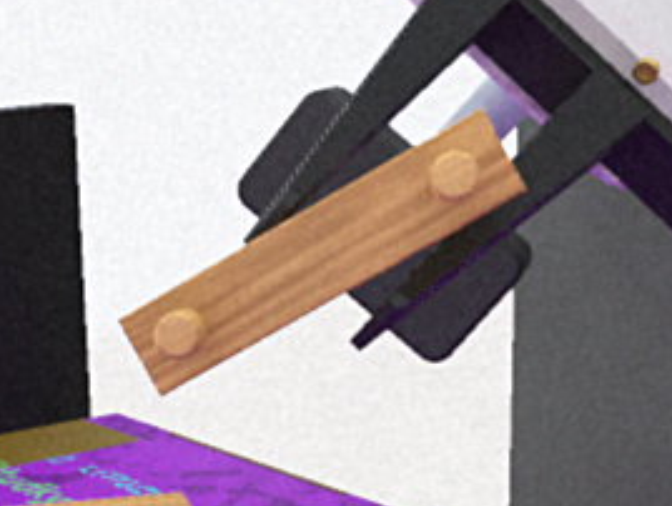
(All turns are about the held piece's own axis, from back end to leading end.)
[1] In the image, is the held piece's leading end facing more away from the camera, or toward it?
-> toward
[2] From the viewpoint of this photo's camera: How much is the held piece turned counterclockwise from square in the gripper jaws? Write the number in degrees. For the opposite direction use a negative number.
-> -17
